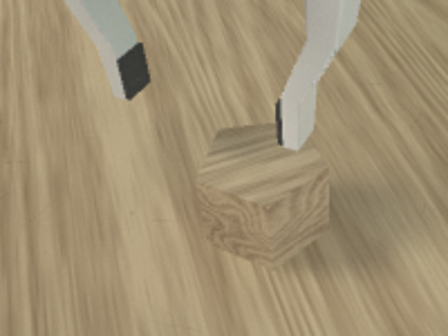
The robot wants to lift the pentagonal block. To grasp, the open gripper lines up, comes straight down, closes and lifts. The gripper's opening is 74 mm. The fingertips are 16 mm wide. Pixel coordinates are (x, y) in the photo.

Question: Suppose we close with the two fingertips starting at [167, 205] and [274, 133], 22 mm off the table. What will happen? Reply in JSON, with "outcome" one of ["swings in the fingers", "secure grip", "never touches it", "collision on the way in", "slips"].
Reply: {"outcome": "slips"}
